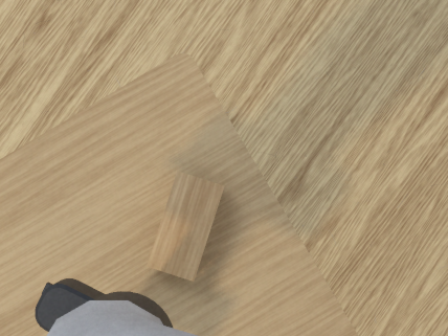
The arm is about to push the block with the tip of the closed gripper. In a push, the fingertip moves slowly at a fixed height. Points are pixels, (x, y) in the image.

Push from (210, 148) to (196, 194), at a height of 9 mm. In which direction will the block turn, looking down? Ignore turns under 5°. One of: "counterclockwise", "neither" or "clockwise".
neither

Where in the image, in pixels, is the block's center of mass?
(186, 225)

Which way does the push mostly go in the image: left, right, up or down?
down
